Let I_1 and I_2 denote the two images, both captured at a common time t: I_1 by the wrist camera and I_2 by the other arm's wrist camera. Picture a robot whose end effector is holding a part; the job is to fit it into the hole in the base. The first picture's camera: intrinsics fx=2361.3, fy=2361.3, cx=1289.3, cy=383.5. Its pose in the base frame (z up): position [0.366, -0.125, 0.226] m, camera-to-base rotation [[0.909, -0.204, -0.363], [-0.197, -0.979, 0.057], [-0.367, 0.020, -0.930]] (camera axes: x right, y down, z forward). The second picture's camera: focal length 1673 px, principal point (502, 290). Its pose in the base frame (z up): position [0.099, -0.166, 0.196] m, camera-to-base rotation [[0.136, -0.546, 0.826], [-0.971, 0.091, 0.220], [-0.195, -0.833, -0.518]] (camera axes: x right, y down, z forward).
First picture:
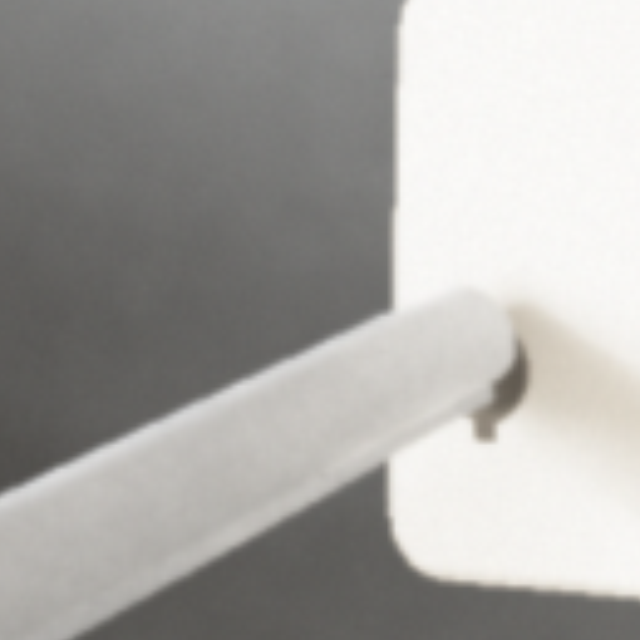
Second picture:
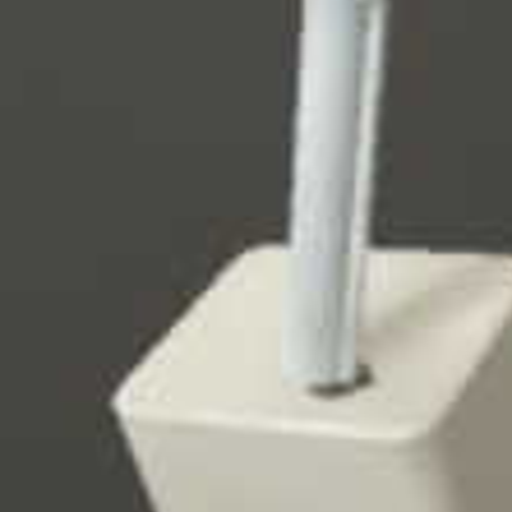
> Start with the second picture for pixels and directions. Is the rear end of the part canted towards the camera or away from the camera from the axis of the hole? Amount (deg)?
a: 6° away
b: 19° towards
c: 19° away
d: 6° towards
d

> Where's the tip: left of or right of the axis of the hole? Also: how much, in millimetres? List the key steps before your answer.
Tip at (315, 366), hole at (339, 379)
Gap along the axis ≈ 1.7 mm
Pushed straight in, it lands at (319, 378)
Its miss has a component of 19.0 px left
Scale that way ≈ 8.6 px/mm
Offset = 19.0 / 8.6 = 2.2 mm
Final answer: 2.2 mm left

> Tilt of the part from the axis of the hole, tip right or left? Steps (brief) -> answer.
Tip at (315, 366)
30 mm back along its center line: (331, 140)
If it were straight, that would be at (244, 140)
The difference has a component of 82.8 px right
At about 9.35 px/mm, that's 82.8 / 9.35 = 8.9 mm
Its rear end leans asin(8.9 / 30) = 17° that way, so its tip points left
Final answer: Left

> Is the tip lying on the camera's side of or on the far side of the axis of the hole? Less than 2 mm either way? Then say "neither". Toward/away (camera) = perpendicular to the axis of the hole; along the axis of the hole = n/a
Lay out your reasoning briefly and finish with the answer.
The second picture: tip at (315, 366), hole at (339, 379)
The first picture: tip at (469, 334), hole at (485, 371)
Let g be the gap along the axis, d the offset away from the second picture's camera, and s the offset to the right in the second picture
s ≈ -2.2 mm
In the second picture it looks 2.2 mm out along the axis: 0.84 g + 0.54 d = 2.2
In the first picture it looks 1.0 mm out along the axis: 0.65 g - 0.64 d - 0.42 s = 1.0
Solving: g = 1.6 mm, d = 1.5 mm
Final answer: neither
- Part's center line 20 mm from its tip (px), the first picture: (283, 429)
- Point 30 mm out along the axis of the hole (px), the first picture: (140, 379)
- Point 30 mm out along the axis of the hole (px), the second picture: (270, 154)
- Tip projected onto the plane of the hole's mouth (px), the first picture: (485, 334)
